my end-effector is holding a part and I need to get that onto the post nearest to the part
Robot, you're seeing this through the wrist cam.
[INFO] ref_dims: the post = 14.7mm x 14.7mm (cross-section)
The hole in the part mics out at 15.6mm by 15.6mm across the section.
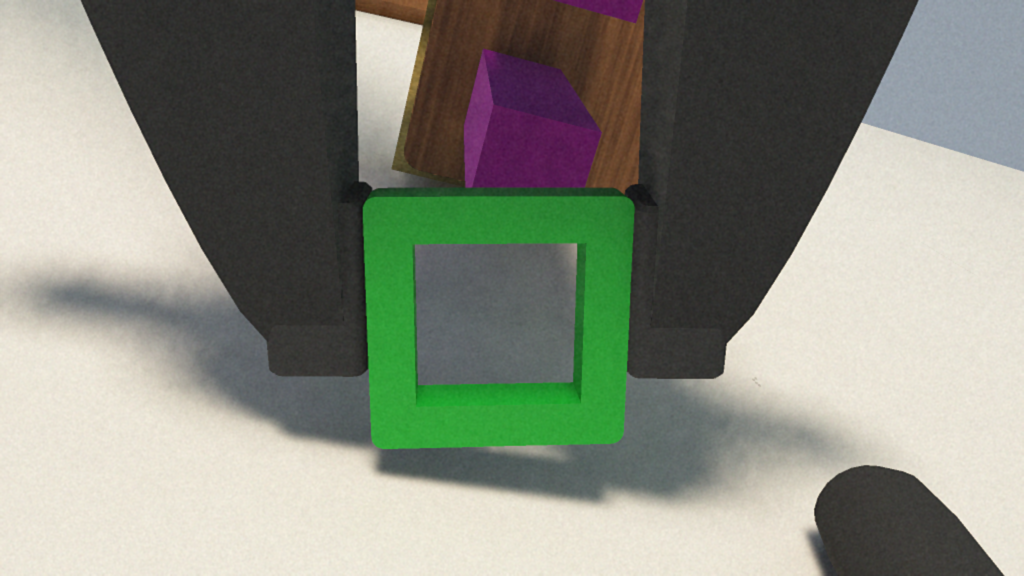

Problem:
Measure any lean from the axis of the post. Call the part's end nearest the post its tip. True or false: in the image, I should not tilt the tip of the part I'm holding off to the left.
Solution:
True
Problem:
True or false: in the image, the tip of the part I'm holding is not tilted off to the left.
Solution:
False
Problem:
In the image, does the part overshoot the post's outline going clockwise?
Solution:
No.
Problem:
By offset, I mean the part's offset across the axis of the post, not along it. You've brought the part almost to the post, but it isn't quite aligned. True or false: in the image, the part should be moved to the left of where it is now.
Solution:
False
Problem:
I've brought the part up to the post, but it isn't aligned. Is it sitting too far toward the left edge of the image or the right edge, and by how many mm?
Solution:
The left edge, 7 mm
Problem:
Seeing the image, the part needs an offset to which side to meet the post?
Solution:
The right
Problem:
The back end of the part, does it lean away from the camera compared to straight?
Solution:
No
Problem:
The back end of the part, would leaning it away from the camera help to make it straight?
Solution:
Yes
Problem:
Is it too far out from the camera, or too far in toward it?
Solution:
Too far out from the camera, 3 mm.
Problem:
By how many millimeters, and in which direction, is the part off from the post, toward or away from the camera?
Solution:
3 mm away from the camera
